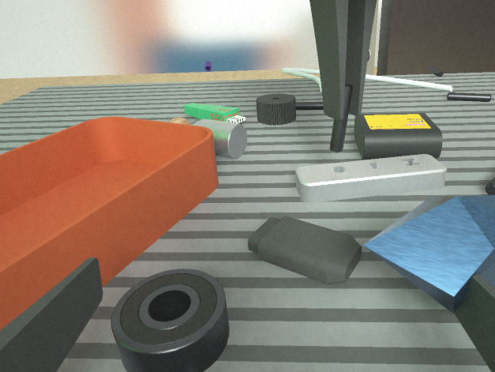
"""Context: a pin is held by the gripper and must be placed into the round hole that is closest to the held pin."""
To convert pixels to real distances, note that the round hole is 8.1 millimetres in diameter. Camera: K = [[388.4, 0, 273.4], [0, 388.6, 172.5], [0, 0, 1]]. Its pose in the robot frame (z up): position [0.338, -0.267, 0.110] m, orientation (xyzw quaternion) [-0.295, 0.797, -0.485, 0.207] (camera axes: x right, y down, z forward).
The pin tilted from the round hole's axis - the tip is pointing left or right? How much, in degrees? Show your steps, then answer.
Tip at (335, 151)
30 mm back along its center line: (344, 97)
If it were straight, that would be at (337, 98)
The difference has a component of 6.7 px right
At about 1.93 px/mm, that's 6.7 / 1.93 = 3.5 mm
Its rear end leans asin(3.5 / 30) = 7° that way, so its tip points left
Final answer: Left, 7 degrees

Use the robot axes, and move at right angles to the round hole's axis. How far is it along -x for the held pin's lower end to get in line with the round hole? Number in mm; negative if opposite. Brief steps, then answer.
Move right ≈ 2.2 mm, along [-0.84, -0.55, 0.00]
Move to the far side ≈ 0.8 mm, along [0.55, -0.84, 0.00]
x: 2.2 × -0.84 + 0.8 × 0.55 = -1.4 mm
Final answer: 1.4

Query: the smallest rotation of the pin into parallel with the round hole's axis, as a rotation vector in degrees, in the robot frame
[-10, 1, 0]

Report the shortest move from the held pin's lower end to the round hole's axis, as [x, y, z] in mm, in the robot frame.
[-1.4, -1.8, 0.0]

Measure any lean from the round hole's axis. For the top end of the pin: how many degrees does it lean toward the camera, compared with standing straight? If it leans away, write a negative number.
-8°

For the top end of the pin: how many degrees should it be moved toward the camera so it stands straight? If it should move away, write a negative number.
+8°

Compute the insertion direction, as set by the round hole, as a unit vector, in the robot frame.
[0.00, 0.00, -1.00]

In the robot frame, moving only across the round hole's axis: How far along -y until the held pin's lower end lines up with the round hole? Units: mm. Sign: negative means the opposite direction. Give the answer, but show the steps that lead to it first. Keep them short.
Move right ≈ 2.2 mm, along [-0.84, -0.55, 0.00]
Move to the far side ≈ 0.8 mm, along [0.55, -0.84, 0.00]
y: 2.2 × -0.55 + 0.8 × -0.84 = -1.9 mm
Final answer: 1.9

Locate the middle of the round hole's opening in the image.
(339, 169)

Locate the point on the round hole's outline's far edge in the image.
(339, 166)

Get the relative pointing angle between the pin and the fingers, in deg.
13 degrees

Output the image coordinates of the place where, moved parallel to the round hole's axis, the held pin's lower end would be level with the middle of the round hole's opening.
(335, 169)
